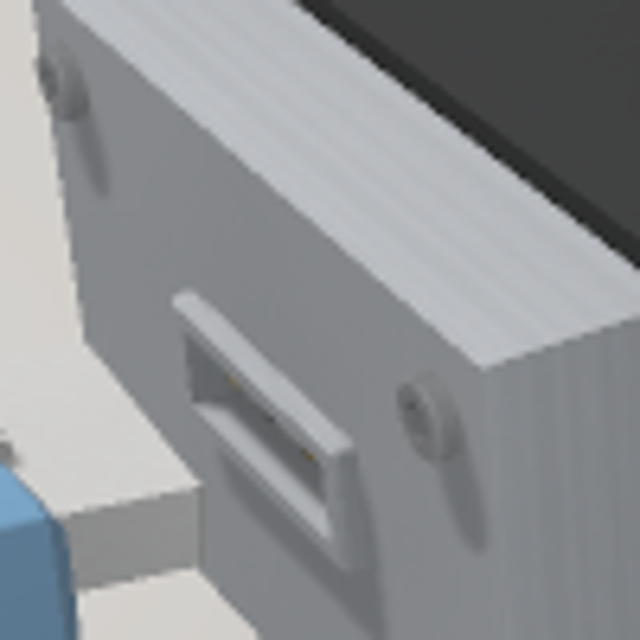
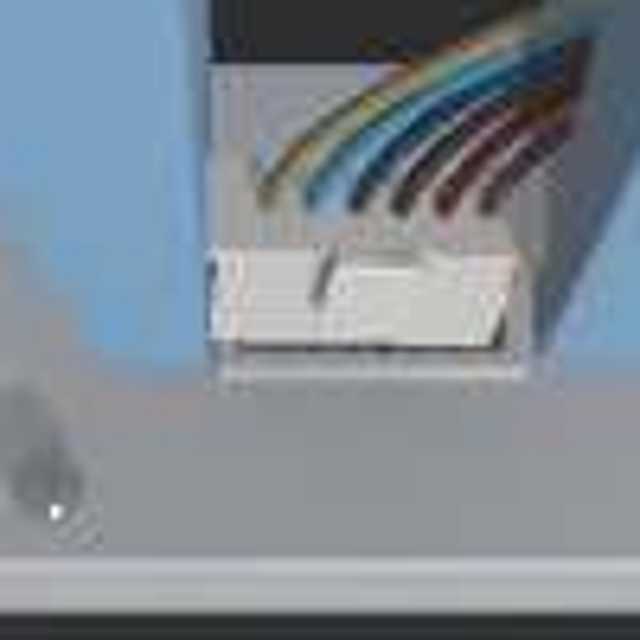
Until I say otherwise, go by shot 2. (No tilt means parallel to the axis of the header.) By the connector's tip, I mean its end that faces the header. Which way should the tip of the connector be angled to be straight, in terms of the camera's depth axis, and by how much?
Toward the camera, 5°
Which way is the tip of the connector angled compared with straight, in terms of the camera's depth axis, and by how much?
Away from the camera, 5°
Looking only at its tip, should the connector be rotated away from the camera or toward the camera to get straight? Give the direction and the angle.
Toward the camera, 5°
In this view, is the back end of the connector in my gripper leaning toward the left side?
No
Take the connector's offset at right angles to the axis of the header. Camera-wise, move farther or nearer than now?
Farther
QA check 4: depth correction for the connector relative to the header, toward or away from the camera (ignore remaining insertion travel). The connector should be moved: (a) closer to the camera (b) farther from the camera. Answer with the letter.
b
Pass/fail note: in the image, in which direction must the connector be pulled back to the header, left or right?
Right
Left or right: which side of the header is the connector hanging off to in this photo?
left
